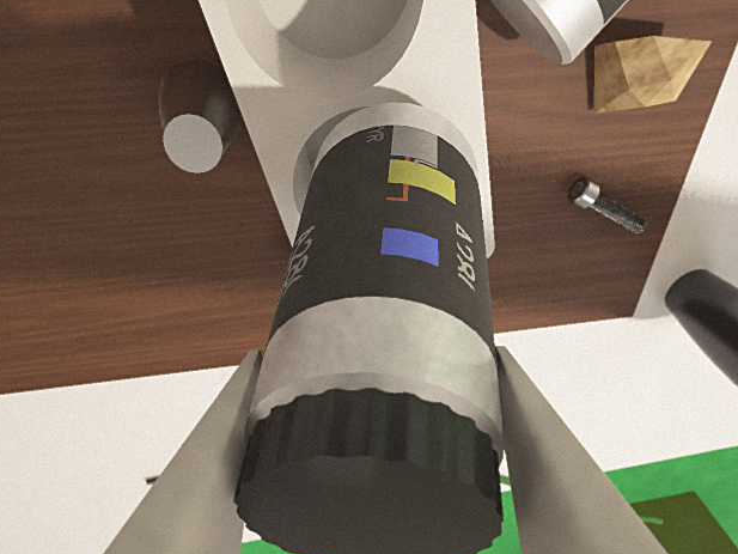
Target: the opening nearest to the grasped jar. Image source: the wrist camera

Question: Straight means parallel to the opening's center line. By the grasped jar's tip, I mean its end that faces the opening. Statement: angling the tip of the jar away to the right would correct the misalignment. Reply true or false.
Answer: false

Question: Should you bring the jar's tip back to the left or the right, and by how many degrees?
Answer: The left, 5°

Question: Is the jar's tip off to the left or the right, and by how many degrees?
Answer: The right, 5°

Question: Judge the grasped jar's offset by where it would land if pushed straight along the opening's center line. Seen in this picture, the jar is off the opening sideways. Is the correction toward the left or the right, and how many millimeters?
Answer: Toward the left, 7 mm

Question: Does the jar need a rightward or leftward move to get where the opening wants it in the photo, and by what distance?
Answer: Leftward, 7 mm

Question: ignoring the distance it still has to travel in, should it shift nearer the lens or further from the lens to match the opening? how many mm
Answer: further from the lens, 5 mm

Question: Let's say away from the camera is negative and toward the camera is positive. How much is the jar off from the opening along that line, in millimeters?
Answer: +5 mm

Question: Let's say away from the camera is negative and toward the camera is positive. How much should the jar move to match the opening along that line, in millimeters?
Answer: -5 mm

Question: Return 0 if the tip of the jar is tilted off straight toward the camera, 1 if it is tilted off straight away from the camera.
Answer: 0

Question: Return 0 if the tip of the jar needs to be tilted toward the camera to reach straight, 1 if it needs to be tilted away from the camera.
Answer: 1

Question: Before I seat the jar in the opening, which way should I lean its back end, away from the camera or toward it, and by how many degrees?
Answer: Toward the camera, by 7 degrees.
